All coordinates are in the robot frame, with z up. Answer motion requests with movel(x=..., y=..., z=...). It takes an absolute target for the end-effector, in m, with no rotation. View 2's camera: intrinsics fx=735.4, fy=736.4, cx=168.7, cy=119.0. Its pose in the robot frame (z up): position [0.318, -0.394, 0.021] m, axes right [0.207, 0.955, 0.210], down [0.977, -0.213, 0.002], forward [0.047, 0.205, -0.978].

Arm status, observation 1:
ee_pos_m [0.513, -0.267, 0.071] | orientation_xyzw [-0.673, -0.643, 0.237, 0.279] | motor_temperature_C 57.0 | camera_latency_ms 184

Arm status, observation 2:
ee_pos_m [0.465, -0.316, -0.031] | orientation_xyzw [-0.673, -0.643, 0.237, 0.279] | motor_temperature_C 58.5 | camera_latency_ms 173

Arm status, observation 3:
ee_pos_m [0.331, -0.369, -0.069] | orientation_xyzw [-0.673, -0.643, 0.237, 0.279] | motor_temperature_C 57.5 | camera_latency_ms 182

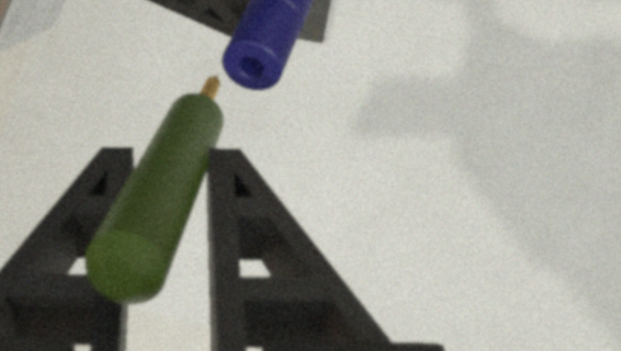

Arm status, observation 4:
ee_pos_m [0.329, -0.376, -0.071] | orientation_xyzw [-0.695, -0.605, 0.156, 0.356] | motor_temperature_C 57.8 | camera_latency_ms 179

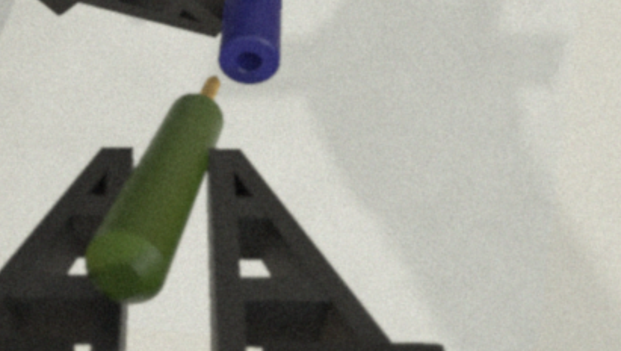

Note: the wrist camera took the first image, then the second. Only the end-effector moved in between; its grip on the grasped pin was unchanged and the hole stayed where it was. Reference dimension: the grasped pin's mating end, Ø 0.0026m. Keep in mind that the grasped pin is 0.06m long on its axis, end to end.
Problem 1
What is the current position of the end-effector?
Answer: [0.329, -0.376, -0.071]
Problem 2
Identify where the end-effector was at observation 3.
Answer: [0.331, -0.369, -0.069]
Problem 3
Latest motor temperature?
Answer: 57.8 C
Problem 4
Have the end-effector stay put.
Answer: movel(x=0.329, y=-0.376, z=-0.071)
